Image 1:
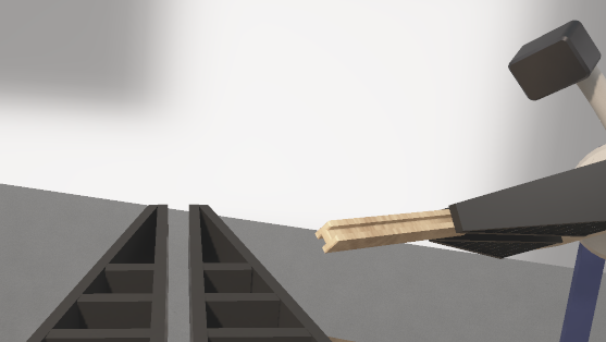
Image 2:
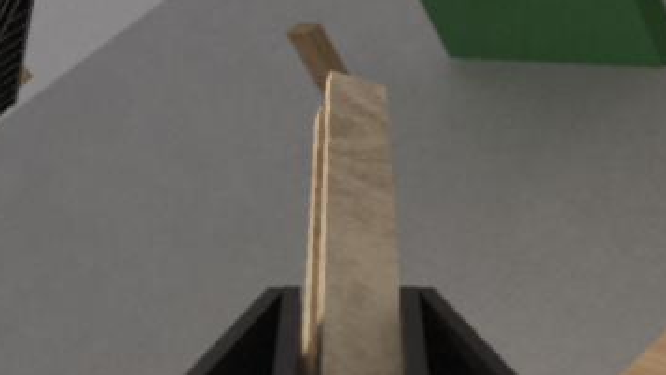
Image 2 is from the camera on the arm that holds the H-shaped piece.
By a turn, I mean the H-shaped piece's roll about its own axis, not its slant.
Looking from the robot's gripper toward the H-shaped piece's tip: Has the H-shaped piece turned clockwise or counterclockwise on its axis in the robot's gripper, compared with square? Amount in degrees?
17 degrees clockwise
